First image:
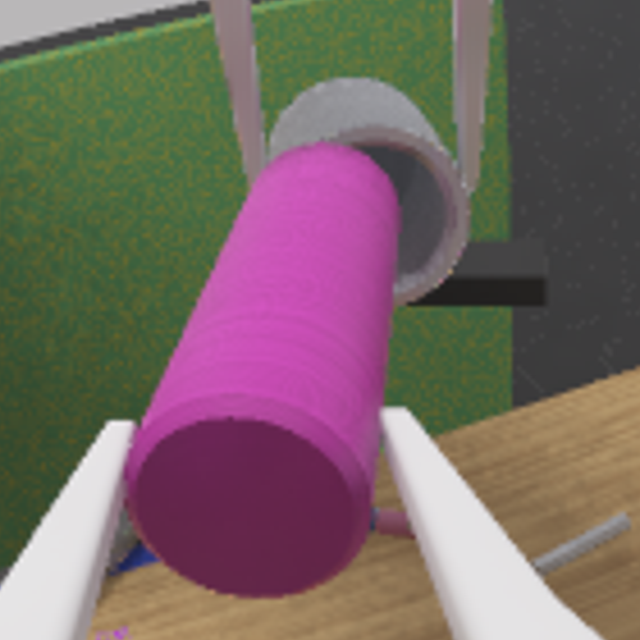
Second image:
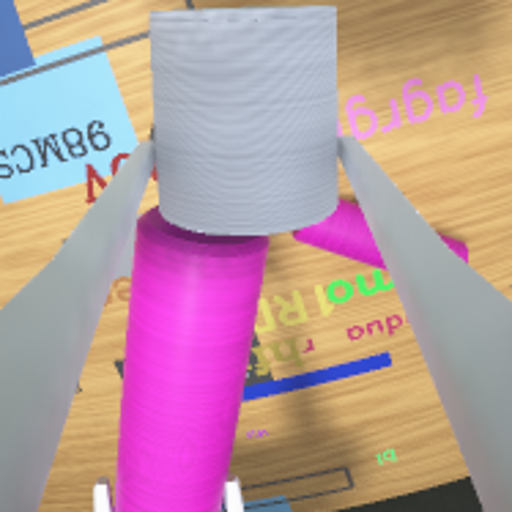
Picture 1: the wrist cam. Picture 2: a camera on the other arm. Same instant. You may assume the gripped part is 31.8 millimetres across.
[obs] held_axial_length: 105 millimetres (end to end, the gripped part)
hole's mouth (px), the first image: x=373, y=221
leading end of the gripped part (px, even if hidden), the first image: x=324, y=212
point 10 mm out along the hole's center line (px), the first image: x=379, y=237
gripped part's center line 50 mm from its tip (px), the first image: x=296, y=316
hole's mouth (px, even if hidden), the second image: x=248, y=205
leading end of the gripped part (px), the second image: x=204, y=221
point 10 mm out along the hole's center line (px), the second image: x=249, y=243
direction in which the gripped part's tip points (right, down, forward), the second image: [0.15, -0.98, -0.16]
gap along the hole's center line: 2.6 mm
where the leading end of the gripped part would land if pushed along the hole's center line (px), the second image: x=204, y=211
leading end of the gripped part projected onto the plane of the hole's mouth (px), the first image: x=323, y=208

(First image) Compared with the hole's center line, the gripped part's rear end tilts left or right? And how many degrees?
left, 10°

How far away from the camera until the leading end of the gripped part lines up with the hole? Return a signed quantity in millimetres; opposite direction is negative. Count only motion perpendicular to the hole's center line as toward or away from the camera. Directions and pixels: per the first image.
+6.1

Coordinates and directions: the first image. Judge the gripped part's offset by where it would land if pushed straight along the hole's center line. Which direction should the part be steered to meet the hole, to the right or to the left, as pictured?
It should be steered to the right.

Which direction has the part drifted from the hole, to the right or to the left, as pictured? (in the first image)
It has drifted to the left.
